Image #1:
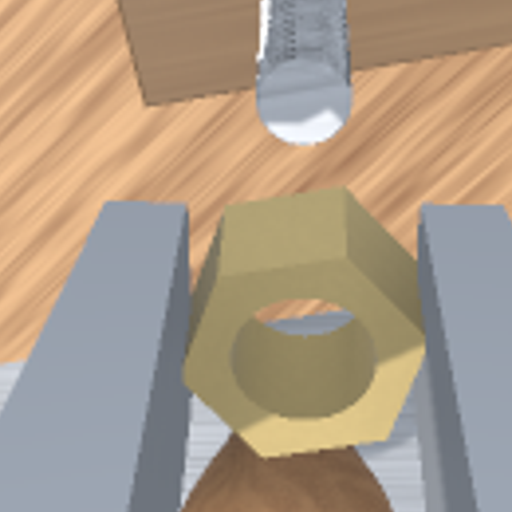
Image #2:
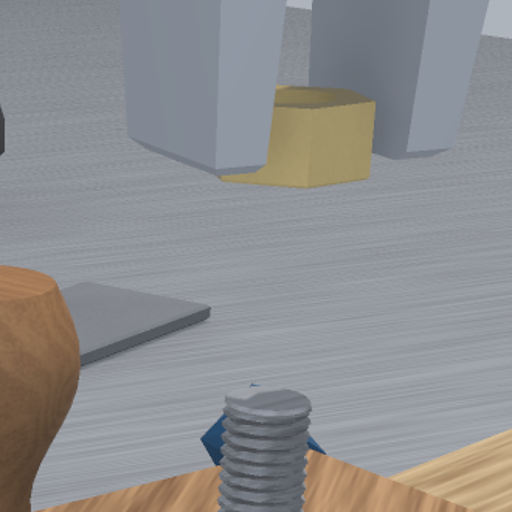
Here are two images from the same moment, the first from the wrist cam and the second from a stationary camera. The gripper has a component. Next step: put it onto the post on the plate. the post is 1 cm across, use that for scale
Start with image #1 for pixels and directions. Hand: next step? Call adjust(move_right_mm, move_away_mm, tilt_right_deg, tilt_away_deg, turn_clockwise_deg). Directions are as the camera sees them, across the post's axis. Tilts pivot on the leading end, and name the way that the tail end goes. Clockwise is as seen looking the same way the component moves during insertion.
adjust(-0.1, 0.2, 0, 0, 0)
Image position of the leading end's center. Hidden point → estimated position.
(304, 280)
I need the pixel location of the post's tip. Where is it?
(304, 104)
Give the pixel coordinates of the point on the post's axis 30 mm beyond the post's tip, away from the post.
(303, 315)
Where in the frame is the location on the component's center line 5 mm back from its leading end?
(304, 325)
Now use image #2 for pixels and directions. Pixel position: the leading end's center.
(283, 173)
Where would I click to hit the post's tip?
(267, 398)
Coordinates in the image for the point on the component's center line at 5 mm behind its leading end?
(286, 128)
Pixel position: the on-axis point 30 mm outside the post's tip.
(285, 138)
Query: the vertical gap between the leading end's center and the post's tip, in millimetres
26.2 mm
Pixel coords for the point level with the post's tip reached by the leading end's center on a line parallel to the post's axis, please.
(268, 398)
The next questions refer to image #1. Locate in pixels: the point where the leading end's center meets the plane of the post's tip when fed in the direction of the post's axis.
(304, 102)
